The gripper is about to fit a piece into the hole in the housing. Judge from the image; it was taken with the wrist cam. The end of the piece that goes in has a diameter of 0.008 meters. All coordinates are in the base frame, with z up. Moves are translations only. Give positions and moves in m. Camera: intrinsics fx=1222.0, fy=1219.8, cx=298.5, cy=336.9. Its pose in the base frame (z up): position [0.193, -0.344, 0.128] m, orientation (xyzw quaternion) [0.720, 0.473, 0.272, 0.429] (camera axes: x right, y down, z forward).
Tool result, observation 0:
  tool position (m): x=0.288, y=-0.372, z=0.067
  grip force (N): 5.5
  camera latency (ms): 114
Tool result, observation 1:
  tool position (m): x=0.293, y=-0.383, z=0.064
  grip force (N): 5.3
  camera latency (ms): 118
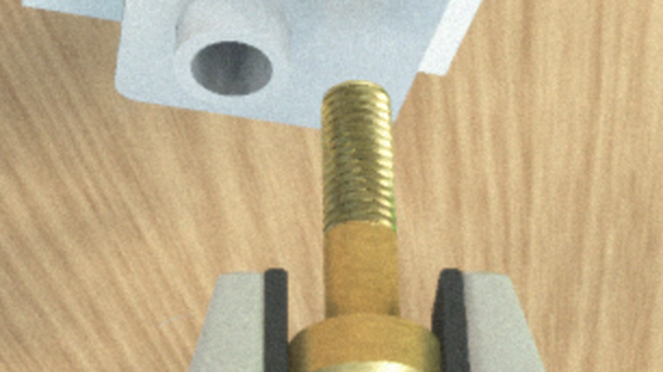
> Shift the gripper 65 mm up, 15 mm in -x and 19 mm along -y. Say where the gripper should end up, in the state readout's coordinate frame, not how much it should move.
x=0.278, y=-0.402, z=0.129
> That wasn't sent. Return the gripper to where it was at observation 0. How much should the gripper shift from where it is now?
x=-0.005, y=0.011, z=0.003
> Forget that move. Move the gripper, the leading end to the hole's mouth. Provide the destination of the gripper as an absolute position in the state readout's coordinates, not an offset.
x=0.286, y=-0.395, z=0.061
